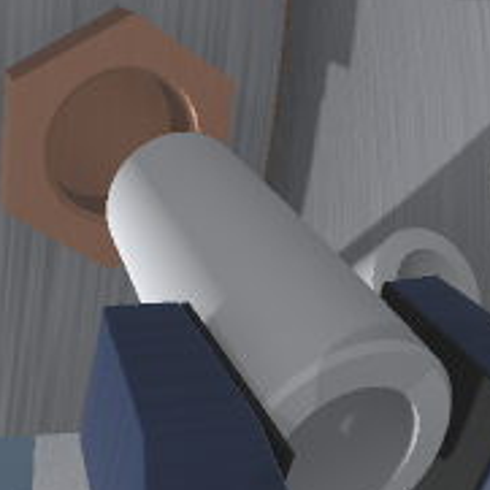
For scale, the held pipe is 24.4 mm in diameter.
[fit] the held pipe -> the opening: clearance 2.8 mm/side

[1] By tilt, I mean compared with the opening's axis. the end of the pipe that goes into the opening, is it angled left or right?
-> right
